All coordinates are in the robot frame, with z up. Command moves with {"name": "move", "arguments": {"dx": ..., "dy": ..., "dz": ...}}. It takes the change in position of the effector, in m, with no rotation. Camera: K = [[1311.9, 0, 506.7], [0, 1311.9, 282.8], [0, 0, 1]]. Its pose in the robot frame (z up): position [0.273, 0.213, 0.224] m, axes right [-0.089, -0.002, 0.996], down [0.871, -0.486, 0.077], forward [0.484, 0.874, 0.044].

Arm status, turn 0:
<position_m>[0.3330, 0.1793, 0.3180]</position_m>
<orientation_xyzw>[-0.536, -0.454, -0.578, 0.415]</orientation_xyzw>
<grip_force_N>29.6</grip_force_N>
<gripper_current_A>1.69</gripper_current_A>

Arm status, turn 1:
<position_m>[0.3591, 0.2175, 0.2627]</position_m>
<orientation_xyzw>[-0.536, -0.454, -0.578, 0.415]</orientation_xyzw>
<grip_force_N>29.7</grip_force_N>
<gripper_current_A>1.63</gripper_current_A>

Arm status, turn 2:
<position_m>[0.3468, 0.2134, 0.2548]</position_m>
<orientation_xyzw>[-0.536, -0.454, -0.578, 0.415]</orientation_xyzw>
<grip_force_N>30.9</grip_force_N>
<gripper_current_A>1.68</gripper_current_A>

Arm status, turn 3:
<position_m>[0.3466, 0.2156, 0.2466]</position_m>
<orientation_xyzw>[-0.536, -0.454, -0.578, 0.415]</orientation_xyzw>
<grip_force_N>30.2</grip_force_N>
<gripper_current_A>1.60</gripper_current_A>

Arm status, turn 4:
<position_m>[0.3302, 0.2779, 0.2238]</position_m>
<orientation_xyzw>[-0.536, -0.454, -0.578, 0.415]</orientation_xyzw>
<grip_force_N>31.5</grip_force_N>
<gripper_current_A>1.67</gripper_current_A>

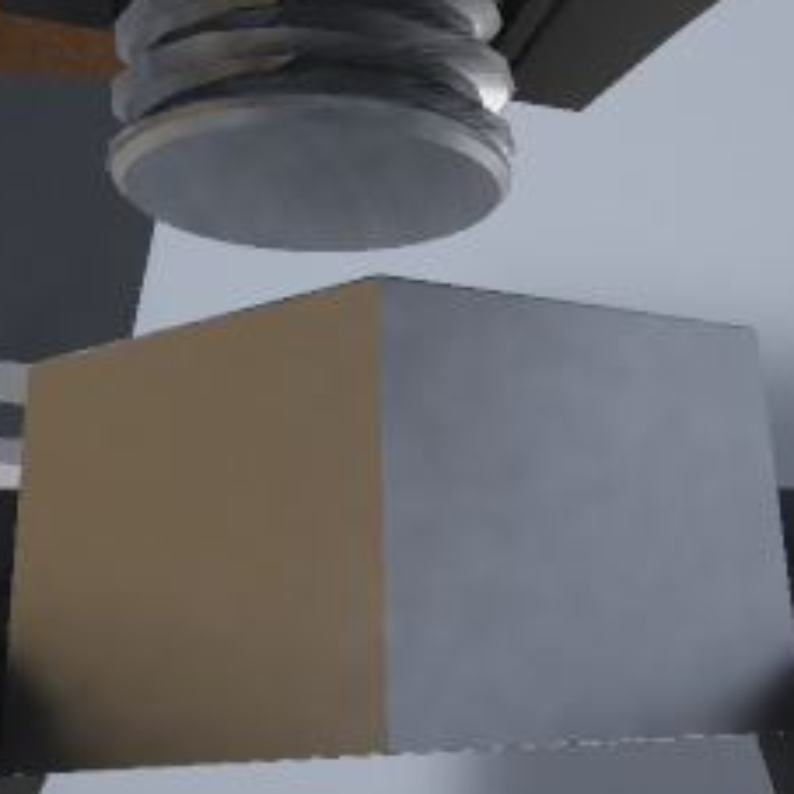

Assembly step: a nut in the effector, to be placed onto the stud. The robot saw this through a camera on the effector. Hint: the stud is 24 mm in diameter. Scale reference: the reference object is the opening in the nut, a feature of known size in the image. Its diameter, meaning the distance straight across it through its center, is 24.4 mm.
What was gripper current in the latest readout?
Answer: 1.67 A
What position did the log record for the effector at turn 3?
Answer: [0.3466, 0.2156, 0.2466]
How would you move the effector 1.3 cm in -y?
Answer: {"name": "move", "arguments": {"dx": 0.0000, "dy": -0.0130, "dz": 0.0000}}
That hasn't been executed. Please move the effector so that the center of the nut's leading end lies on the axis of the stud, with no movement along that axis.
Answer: {"name": "move", "arguments": {"dx": -0.0038, "dy": -0.0044, "dz": -0.0053}}
